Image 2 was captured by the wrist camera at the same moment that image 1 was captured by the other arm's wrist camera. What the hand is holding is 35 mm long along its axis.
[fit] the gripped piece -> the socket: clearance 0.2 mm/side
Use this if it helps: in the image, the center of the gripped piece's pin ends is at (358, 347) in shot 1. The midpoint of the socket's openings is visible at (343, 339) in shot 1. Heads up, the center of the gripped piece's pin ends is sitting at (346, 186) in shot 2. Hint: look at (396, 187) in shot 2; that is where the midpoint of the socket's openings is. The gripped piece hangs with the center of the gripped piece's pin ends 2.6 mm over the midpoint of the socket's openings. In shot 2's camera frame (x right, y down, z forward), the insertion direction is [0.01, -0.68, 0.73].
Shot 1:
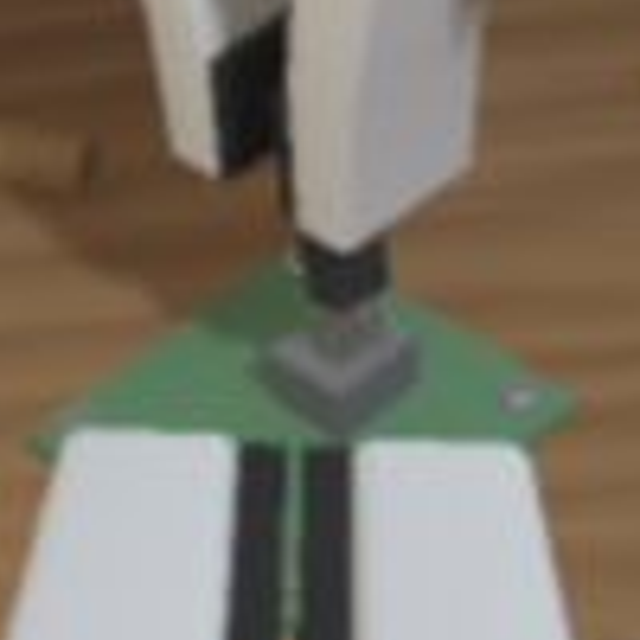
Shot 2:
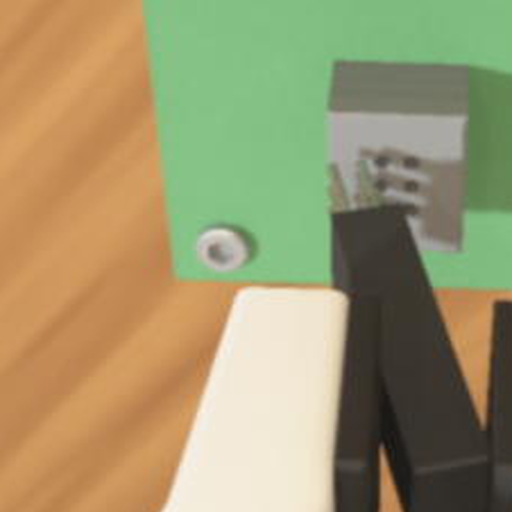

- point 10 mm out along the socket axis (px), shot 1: (340, 281)
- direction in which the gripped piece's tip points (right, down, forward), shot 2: [-0.27, -0.76, 0.58]
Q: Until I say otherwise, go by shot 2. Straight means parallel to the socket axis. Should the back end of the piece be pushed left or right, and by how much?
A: Left, 17°
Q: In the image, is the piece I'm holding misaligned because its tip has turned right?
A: No
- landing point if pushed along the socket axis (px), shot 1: (359, 362)
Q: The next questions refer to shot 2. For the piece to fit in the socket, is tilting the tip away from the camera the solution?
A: Yes
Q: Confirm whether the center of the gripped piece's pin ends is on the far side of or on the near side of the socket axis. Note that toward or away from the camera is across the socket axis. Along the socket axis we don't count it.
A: near side
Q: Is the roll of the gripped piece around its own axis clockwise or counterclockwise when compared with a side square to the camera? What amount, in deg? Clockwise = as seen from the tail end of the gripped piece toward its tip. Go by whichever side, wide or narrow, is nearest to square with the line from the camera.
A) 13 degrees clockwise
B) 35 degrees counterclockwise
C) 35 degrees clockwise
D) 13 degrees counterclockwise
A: A
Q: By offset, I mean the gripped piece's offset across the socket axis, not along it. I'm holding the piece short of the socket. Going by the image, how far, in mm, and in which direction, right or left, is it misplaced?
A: 4 mm, left
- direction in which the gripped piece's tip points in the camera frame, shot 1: [0.14, 0.83, 0.54]
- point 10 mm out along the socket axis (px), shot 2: (392, 253)
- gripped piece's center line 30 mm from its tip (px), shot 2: (433, 447)
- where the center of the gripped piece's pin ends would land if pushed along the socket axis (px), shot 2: (348, 170)
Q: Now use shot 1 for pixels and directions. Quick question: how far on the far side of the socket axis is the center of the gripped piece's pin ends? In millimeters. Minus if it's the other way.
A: -4
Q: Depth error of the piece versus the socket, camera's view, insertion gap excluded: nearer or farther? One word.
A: nearer
